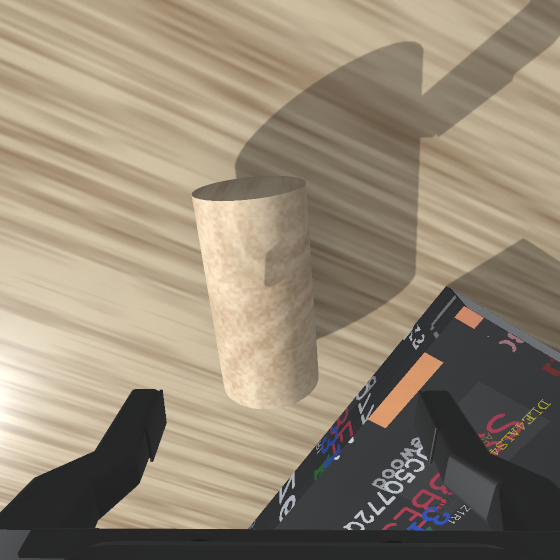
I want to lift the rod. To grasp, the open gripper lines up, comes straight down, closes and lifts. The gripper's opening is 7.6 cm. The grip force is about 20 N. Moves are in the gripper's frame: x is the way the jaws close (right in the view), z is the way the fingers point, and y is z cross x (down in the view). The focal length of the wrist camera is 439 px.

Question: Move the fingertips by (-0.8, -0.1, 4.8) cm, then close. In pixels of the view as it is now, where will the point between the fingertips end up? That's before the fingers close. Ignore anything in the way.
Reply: (268, 326)

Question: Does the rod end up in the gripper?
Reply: Yes

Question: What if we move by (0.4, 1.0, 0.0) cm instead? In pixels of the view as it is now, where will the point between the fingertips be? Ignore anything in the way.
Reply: (303, 433)

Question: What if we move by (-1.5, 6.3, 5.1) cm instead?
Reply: (254, 443)

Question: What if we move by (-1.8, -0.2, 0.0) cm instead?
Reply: (231, 402)
